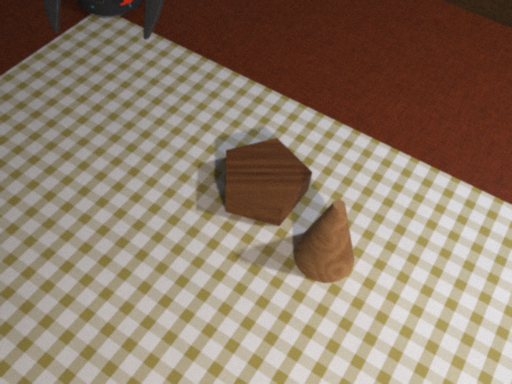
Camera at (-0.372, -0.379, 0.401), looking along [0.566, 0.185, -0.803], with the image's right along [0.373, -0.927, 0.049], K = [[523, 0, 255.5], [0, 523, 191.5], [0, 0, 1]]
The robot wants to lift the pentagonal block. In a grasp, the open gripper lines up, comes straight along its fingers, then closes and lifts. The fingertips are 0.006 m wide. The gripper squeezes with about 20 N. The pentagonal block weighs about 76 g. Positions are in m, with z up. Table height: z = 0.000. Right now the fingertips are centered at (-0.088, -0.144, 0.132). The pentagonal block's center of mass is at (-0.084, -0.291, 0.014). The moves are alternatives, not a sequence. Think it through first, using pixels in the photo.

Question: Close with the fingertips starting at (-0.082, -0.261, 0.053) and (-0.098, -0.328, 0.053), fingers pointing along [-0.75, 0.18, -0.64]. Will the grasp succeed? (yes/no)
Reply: Open fingertips: (235, 140) and (300, 177)
Their height above the table: 0.053 m
Way in: clear.
Between the pads: nothing. They close 0.031 m to the side of it.
Answer: no

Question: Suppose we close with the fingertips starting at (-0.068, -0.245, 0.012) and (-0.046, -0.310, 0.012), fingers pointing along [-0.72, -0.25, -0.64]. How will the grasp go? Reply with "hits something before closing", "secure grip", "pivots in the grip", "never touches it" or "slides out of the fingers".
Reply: Open fingertips: (225, 154) and (296, 159)
Their height above the table: 0.012 m
Way in: clear.
The fingers overlap it by 0.018 m from their tips.
They meet a corner or a slope.
That's too steep for friction to hold.
Answer: slides out of the fingers

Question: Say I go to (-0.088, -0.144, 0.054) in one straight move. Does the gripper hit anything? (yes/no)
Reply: Path of the gripper's tip: (100, 35) to (116, 105)
Height above the table: 0.132 m to 0.054 m
Nothing is in the way.
Answer: no
